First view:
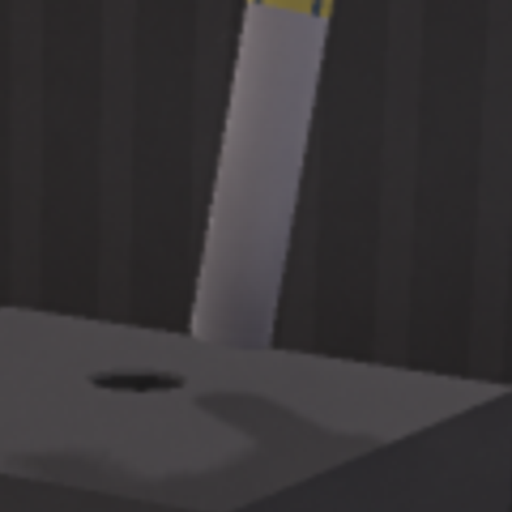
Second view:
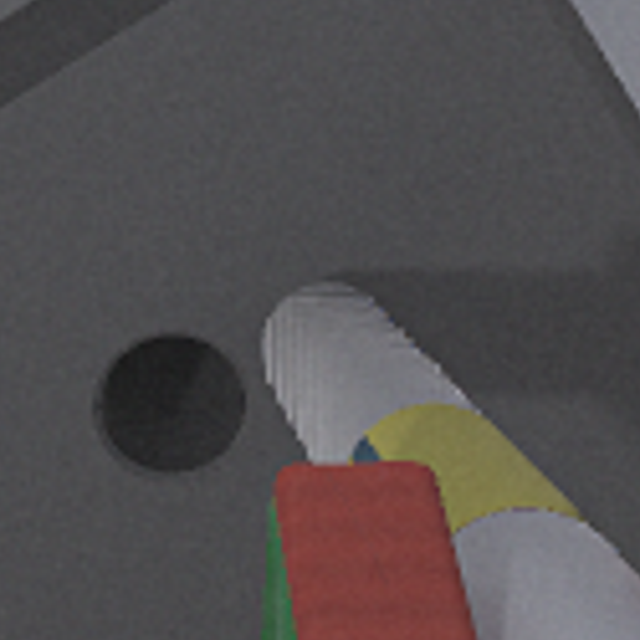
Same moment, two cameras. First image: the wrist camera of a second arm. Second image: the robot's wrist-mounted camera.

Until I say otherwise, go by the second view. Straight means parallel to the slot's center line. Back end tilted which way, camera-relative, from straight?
Toward the camera.
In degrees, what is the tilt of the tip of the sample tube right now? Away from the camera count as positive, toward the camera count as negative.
+9°
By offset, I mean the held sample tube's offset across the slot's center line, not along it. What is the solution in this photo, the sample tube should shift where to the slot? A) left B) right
A
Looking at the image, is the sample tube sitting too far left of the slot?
No
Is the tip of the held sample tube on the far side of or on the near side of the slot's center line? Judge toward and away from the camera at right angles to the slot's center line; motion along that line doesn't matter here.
Near side
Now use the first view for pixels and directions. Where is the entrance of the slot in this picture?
(137, 380)
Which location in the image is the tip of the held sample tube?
(229, 341)
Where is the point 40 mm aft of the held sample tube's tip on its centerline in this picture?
(277, 69)
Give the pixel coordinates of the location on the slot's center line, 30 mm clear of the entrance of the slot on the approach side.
(141, 178)
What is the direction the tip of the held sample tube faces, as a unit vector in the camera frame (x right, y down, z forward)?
[-0.20, 0.97, 0.12]
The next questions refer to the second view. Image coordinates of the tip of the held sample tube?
(326, 347)
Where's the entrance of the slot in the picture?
(173, 407)
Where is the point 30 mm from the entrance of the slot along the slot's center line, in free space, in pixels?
(199, 555)
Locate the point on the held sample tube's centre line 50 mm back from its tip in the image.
(438, 501)
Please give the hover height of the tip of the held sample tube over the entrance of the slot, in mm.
7.9 mm
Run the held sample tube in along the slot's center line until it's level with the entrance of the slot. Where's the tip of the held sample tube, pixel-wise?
(313, 317)
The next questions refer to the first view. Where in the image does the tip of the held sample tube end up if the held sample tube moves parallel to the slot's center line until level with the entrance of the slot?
(227, 394)
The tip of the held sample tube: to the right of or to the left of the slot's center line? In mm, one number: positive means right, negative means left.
+13.0
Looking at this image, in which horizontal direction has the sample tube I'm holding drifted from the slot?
To the right.
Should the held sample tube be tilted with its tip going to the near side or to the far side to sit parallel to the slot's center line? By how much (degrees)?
Far side, 4°
